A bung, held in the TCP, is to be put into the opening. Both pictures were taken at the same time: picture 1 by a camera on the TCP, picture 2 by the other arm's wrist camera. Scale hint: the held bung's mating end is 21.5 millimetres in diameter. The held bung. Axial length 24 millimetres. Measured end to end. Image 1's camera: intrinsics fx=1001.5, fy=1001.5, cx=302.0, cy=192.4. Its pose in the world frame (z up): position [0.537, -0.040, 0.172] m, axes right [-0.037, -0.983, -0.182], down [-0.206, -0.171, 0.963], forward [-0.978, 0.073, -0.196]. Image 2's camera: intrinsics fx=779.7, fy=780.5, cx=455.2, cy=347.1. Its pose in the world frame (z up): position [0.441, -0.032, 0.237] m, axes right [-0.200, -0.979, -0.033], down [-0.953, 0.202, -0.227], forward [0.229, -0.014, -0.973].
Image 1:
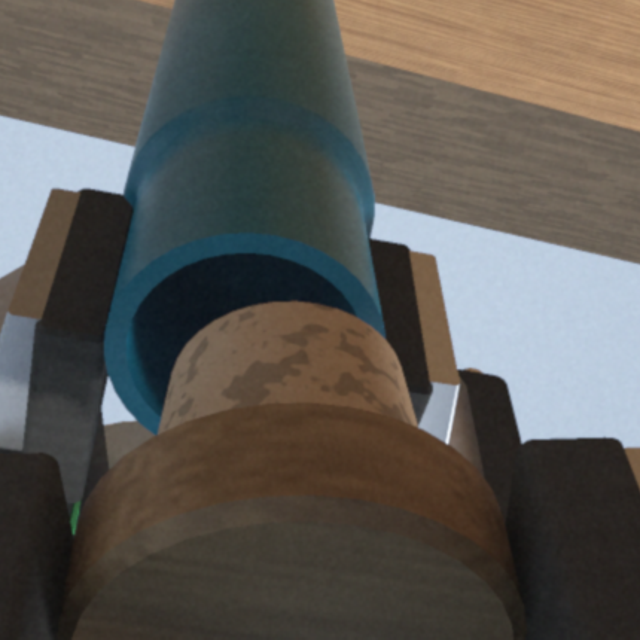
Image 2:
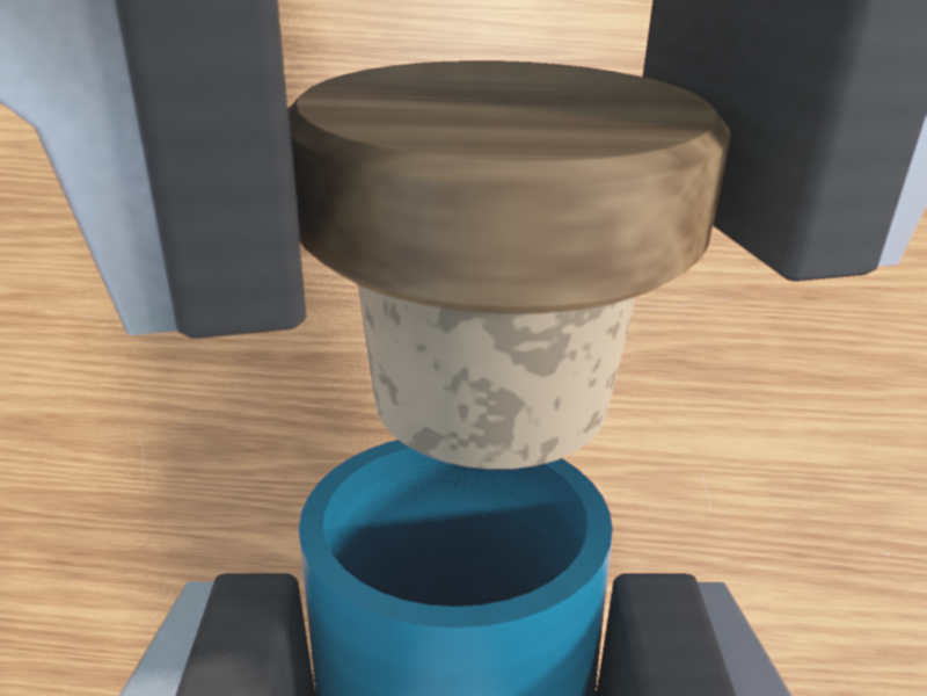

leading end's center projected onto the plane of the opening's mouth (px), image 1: [285, 327]
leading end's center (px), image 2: [490, 394]
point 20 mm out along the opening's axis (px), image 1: [241, 514]
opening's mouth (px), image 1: [245, 354]
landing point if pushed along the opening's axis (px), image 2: [488, 486]
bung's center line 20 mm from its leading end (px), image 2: [501, 162]
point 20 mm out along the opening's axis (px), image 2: [455, 291]
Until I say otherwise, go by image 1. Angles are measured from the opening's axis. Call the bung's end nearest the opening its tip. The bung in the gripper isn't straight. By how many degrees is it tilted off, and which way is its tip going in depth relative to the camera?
6°, tip toward the camera
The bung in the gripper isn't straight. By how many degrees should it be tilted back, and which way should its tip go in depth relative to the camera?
6°, tip away from the camera
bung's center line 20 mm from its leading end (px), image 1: [292, 604]
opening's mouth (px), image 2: [455, 512]
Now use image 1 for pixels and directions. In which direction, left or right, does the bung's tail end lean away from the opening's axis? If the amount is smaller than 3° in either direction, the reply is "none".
none
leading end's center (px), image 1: [287, 391]
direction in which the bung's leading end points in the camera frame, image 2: [-0.02, 0.86, 0.51]
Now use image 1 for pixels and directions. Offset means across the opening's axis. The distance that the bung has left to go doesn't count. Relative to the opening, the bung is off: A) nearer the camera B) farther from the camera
A
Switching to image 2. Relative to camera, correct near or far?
Near
